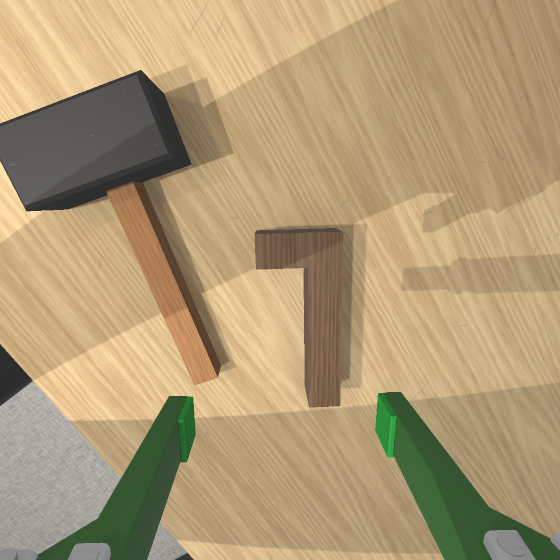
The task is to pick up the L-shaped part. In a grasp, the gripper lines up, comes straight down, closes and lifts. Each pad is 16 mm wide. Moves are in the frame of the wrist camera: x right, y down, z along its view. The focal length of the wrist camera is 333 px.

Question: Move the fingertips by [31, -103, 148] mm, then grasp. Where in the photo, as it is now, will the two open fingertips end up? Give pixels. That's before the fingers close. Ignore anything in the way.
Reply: [280, 211] and [361, 211]

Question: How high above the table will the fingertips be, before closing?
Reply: 15 mm

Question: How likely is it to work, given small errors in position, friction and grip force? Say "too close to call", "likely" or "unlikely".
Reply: unlikely

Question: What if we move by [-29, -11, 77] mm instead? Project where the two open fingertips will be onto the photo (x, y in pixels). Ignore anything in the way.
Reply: [179, 343] and [290, 342]

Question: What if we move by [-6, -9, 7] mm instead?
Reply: [183, 383] and [355, 380]
